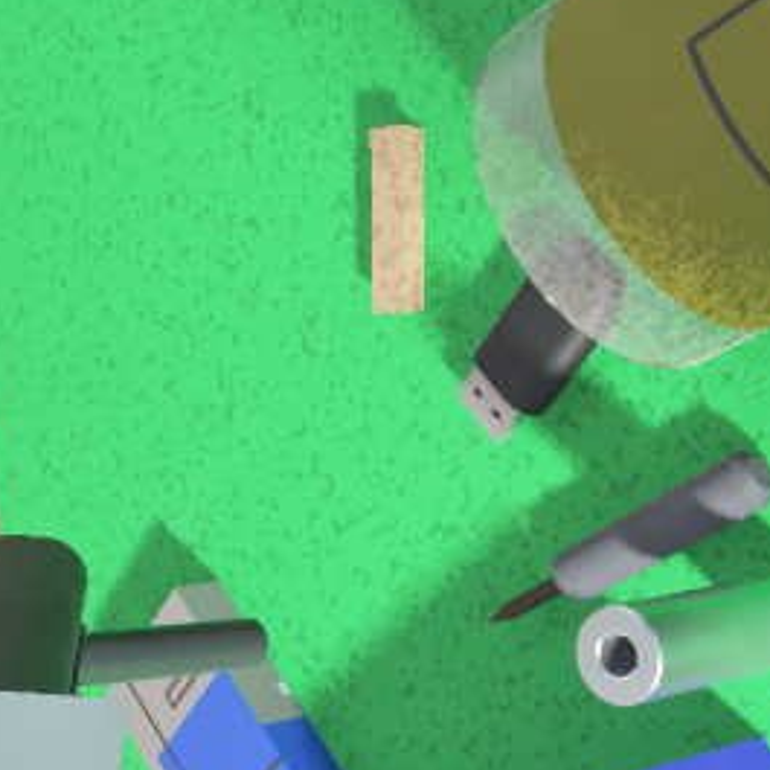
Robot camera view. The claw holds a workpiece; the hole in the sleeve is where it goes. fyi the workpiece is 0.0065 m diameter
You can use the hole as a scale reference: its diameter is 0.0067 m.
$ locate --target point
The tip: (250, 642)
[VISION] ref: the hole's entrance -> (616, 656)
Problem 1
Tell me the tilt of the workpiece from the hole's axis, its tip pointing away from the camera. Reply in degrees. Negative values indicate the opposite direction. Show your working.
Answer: Tip at (250, 642)
20 mm back along its center line: (131, 654)
If it were straight, that would be at (125, 665)
The difference has a component of 8.0 px towards the camera
At about 4.97 px/mm, that's 8.0 / 4.97 = 1.6 mm
Its rear end leans asin(1.6 / 20) = 5° that way, so its tip points away from the camera
So: 5

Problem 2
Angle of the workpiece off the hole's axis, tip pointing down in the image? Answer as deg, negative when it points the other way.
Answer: 3

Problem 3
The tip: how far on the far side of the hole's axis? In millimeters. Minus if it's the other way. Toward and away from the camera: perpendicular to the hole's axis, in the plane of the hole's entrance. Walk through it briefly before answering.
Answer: Tip at (250, 642), hole at (616, 656)
Gap along the axis ≈ 73.7 mm
Pushed straight in, it lands at (614, 577)
Its miss has a component of 15.8 px towards the camera
Scale that way ≈ 5.49 px/mm
Offset = 15.8 / 5.49 = 2.9 mm
So: -2.9
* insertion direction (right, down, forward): [0.82, -0.12, 0.56]
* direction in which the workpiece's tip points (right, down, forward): [0.78, -0.05, 0.62]
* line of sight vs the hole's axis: 38°
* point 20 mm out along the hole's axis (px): (530, 675)
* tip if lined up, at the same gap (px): (254, 736)
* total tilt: 5°
